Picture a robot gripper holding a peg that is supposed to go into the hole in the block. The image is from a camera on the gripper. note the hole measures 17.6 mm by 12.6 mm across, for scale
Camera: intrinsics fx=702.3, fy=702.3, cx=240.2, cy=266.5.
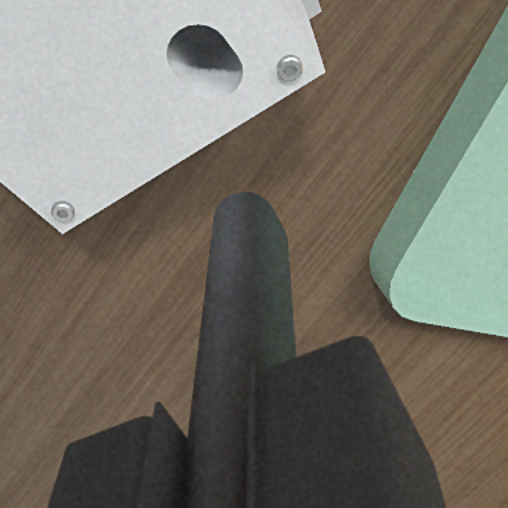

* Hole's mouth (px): (205, 63)
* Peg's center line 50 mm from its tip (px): (247, 438)
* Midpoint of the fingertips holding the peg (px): (249, 450)
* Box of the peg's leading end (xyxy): [218, 194, 283, 262]
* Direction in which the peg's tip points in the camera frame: [0.02, -0.52, 0.85]
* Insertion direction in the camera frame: [-0.07, -0.70, 0.71]
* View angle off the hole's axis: 28°
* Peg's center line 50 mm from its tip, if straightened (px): (284, 496)
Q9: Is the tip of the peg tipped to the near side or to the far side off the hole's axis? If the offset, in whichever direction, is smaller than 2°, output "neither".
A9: Far side
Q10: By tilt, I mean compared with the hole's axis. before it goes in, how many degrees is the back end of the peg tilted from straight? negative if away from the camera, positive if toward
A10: +13°
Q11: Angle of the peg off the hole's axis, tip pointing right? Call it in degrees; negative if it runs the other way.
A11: 4
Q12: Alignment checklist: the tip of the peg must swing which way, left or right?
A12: left
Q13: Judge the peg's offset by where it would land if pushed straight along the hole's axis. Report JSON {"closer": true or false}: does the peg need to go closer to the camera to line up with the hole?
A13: {"closer": true}
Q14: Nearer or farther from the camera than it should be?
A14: farther
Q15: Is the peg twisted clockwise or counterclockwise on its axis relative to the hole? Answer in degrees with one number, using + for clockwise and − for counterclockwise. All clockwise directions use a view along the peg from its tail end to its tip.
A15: 7
